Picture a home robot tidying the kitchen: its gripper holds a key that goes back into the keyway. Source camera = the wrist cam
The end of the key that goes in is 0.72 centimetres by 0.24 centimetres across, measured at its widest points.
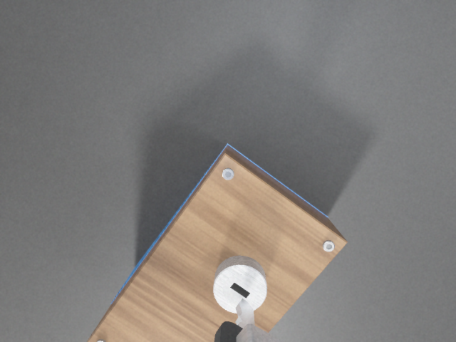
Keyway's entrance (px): (240, 290)
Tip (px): (243, 302)
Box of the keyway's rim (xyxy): [229, 282, 250, 298]
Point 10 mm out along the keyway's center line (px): (240, 307)
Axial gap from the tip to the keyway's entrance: 1.9 mm
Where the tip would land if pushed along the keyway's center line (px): (243, 299)
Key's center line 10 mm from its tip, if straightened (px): (243, 320)

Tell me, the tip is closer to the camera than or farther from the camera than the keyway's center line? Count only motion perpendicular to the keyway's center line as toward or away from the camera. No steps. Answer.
Farther

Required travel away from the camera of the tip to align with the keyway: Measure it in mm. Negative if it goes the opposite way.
-3.8

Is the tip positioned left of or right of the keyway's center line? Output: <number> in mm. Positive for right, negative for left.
1.0

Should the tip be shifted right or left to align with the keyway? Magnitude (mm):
1.0 mm left

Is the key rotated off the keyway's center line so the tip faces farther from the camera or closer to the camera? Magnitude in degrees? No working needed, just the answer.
7° farther

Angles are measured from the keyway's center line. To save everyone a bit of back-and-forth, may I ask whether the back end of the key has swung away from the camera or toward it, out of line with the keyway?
Toward

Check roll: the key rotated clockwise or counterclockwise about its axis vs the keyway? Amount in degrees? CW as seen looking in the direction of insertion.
3° counterclockwise
